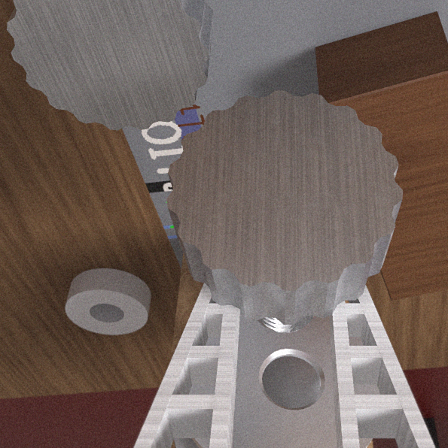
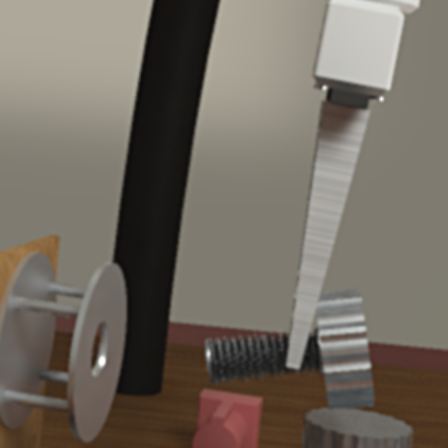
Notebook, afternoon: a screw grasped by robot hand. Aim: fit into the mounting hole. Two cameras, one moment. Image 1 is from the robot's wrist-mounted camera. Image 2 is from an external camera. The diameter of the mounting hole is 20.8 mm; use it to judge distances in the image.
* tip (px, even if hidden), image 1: [284, 302]
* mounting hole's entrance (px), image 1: [292, 378]
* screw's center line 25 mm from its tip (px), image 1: [284, 266]
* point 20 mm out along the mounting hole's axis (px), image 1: [300, 349]
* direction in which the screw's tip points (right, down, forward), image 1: [0.00, 0.48, 0.88]
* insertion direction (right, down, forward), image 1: [-0.14, 0.66, 0.74]
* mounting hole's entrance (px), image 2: [99, 348]
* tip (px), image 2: [208, 361]
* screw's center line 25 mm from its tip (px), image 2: [267, 356]
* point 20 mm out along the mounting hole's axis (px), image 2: [145, 355]
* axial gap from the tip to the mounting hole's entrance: 45.4 mm
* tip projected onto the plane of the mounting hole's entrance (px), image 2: [105, 345]
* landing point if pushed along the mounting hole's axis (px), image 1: [266, 376]
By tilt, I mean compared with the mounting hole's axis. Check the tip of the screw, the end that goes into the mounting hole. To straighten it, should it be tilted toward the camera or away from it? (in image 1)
Toward the camera
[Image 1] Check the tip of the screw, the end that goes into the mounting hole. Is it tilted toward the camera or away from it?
Away from it
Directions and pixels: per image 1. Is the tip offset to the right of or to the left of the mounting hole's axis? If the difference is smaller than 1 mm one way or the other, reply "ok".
left
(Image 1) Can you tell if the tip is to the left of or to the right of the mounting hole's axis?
left
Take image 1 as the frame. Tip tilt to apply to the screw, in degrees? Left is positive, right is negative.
+4°
